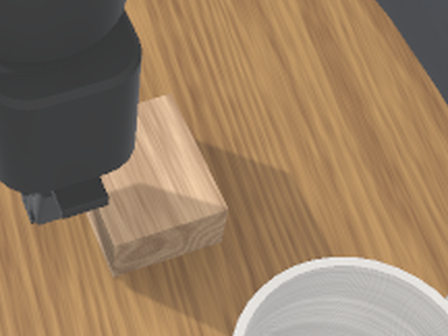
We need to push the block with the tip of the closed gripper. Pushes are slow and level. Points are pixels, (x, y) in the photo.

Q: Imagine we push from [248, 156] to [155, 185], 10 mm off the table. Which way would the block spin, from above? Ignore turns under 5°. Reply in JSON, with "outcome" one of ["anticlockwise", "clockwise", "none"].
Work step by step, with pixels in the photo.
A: In the photo, it goes mostly left.
The center of mass is at [142, 183]. Projected to the push's height, it's at [142, 189].
The push's line passes through the center of mass.
Pushing left, through the center of mass, slides it with almost no turn.
Answer: {"outcome": "none"}
